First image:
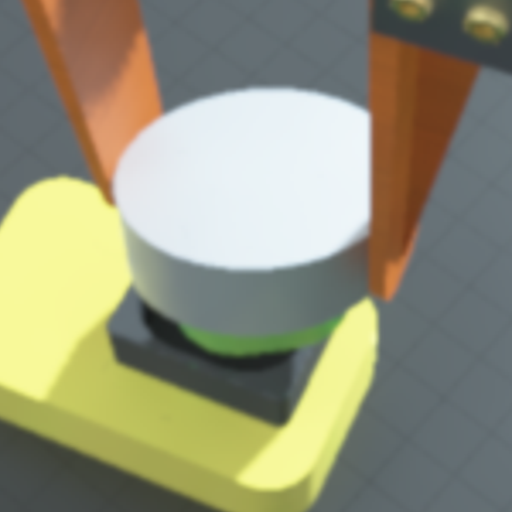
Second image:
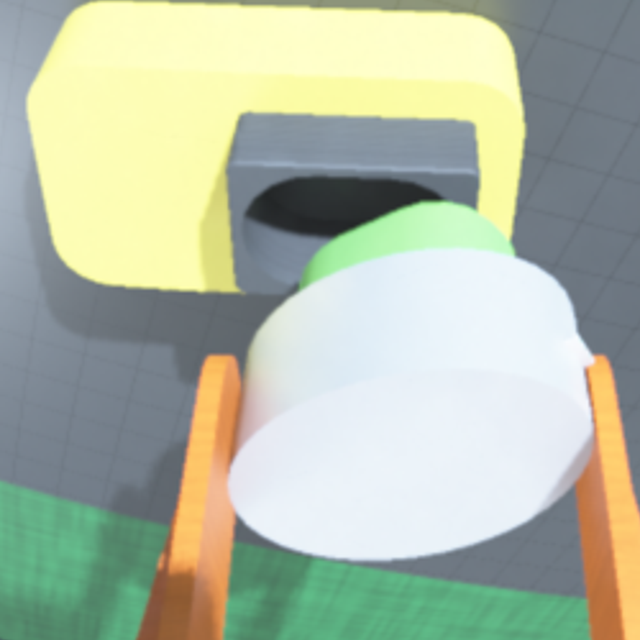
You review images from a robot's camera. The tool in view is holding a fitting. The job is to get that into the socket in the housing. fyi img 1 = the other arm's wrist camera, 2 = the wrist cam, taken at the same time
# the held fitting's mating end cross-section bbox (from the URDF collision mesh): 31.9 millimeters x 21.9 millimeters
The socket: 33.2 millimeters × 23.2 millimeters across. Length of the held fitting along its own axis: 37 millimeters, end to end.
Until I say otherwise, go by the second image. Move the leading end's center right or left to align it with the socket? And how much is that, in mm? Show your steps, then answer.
Leading end at (406, 272), socket at (352, 237)
Gap along the axis ≈ 7.4 mm
Pushed straight in, it lands at (406, 237)
Its miss has a component of 54.3 px right
Scale that way ≈ 6.73 px/mm
Offset = 54.3 / 6.73 = 8.1 mm
Answer: 8.1 mm left

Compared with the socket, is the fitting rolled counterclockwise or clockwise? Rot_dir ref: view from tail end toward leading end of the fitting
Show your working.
Across its leading end, its midline runs from (318, 309) to (499, 232)
Matched to the socket, that would run from (302, 268) to (510, 275)
So it's rolled about 32° counterclockwise
Answer: counterclockwise

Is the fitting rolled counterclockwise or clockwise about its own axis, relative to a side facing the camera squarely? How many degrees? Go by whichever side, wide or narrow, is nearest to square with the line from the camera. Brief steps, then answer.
Across its leading end, its midline runs from (318, 309) to (499, 232)
Square to the camera, that would run from (302, 271) to (510, 271)
So it's rolled about 29° counterclockwise
Answer: 29° counterclockwise

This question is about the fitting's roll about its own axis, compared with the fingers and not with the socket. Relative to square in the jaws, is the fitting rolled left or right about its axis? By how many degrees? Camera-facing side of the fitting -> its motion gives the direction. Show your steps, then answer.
Across its leading end, its midline runs from (318, 309) to (499, 232)
Square in the fingers, that would run from (302, 271) to (510, 271)
So it's rolled about 29° left
Answer: 29° left

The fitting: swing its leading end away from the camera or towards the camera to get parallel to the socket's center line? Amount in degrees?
3° towards
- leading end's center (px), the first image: (263, 300)
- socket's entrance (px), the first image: (224, 306)
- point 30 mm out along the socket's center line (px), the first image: (214, 217)
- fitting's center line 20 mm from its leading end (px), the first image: (262, 237)
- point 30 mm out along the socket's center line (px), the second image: (343, 392)
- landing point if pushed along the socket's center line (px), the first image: (264, 320)

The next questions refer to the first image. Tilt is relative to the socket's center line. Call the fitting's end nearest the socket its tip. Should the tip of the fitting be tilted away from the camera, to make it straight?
Yes

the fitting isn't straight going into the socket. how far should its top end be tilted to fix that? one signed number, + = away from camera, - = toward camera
-3°
